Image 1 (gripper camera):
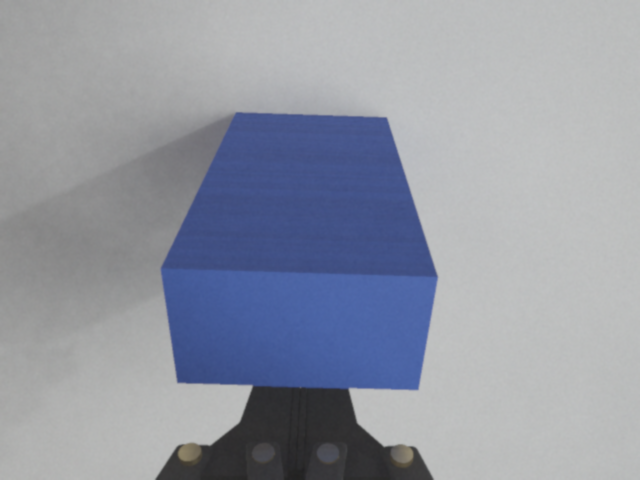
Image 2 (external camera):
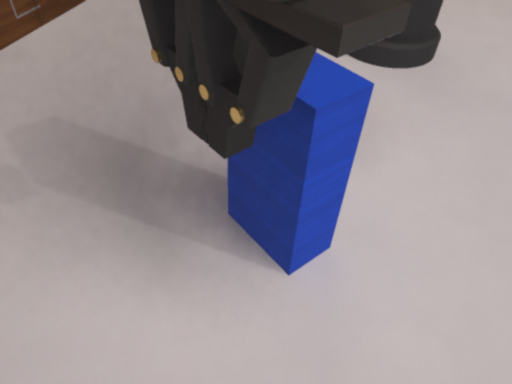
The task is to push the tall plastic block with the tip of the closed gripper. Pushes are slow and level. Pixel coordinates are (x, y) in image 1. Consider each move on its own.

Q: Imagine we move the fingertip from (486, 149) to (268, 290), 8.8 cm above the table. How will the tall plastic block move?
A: It starts to tip over.

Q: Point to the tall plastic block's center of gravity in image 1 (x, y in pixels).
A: (306, 219)

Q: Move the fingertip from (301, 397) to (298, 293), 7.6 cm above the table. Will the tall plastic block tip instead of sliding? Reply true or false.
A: true
